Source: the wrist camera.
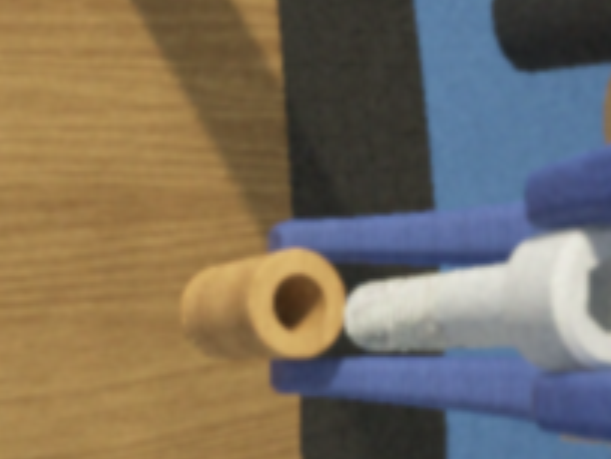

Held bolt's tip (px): (372, 317)
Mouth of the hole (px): (299, 303)
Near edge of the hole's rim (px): (272, 306)
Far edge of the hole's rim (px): (326, 301)
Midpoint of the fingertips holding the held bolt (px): (552, 301)
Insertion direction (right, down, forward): [-0.23, 0.04, 0.97]
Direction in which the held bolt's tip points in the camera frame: [-0.21, 0.04, 0.98]
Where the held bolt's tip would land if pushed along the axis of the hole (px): (294, 323)

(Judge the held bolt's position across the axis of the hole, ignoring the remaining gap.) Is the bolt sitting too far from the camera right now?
No

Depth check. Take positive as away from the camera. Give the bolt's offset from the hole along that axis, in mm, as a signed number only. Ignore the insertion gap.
-1
